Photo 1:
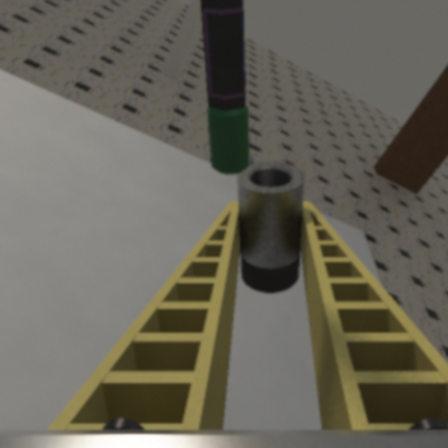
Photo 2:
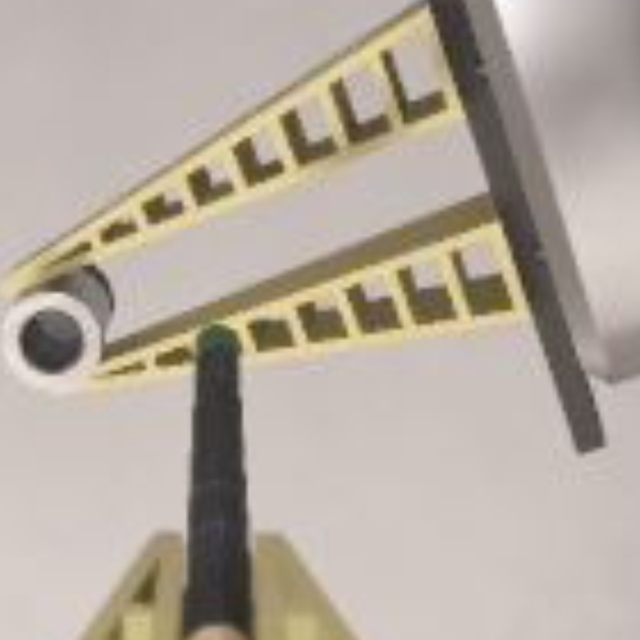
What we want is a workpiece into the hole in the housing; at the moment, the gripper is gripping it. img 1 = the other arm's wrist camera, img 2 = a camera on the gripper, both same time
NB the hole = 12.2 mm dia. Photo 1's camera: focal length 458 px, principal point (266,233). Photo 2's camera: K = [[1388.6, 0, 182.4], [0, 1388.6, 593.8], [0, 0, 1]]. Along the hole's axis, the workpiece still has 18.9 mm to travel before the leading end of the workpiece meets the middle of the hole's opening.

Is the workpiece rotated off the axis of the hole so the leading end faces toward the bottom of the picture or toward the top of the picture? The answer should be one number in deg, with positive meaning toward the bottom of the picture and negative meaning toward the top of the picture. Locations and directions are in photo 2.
0
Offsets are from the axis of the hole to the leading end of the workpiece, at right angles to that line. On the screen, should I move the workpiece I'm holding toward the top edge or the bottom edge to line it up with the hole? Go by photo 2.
bottom
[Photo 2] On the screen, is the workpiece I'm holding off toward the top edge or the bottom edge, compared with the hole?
top
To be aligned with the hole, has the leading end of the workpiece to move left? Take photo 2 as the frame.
Yes
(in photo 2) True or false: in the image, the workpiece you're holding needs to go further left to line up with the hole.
True
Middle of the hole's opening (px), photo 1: (270,176)
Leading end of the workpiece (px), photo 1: (230,167)
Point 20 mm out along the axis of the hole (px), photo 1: (271,110)
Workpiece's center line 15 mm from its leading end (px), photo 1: (227,98)
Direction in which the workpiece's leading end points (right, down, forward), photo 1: [0.00, 0.82, 0.57]
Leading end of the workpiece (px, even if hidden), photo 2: (216,344)
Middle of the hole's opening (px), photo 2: (51,342)
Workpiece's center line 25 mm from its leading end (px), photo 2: (216,381)
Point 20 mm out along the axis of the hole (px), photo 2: (39,368)
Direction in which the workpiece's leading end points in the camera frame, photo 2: [0.02, -0.41, 0.91]
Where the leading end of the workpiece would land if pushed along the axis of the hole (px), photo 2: (216,321)
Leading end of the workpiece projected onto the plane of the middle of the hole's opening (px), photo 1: (234,239)
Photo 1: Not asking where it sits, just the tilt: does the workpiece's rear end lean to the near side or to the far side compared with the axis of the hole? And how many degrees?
0°
